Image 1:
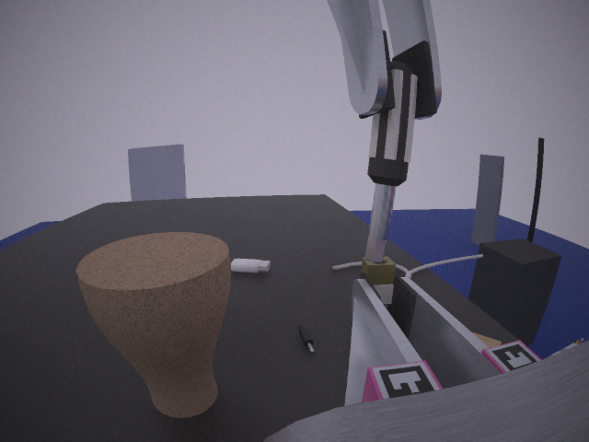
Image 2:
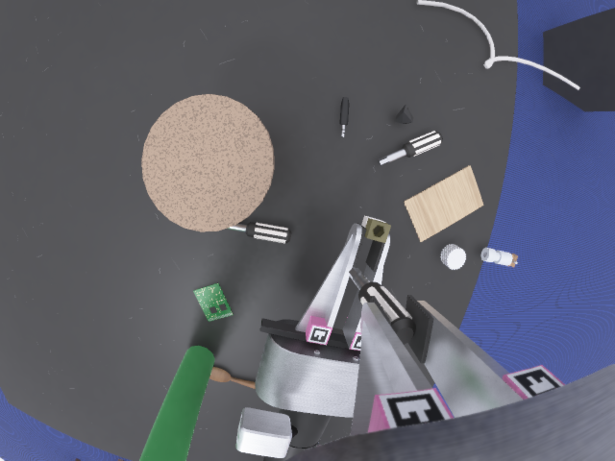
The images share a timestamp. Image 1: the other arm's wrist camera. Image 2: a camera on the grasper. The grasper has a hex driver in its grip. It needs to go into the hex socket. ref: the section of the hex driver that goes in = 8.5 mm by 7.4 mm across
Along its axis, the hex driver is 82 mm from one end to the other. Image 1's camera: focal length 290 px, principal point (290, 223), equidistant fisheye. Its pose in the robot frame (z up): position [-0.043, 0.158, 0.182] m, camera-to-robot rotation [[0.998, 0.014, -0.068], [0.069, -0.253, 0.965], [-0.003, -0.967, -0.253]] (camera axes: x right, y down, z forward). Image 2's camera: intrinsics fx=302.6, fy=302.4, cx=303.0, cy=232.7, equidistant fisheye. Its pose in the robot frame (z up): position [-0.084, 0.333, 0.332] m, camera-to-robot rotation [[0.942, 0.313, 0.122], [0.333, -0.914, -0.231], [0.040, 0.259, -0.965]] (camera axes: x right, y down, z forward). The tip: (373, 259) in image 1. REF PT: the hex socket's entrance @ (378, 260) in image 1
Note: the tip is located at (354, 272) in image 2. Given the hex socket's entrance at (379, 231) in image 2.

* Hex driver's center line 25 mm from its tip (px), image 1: (383, 201)
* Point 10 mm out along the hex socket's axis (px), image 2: (383, 234)
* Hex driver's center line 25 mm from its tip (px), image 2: (365, 287)
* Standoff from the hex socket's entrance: 11.0 mm
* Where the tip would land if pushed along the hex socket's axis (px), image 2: (350, 267)
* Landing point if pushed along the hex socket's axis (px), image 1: (371, 283)

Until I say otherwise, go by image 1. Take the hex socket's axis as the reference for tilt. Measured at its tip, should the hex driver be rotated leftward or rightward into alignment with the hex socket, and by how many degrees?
Rightward, 6°

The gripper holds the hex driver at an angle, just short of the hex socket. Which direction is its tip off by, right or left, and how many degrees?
Left, 6 degrees

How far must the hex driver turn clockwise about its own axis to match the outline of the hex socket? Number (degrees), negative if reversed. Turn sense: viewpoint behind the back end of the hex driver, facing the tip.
5

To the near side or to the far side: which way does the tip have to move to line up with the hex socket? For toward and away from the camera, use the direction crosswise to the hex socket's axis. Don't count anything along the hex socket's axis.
Far side

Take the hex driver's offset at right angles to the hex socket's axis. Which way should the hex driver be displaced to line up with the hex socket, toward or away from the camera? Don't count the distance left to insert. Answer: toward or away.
away
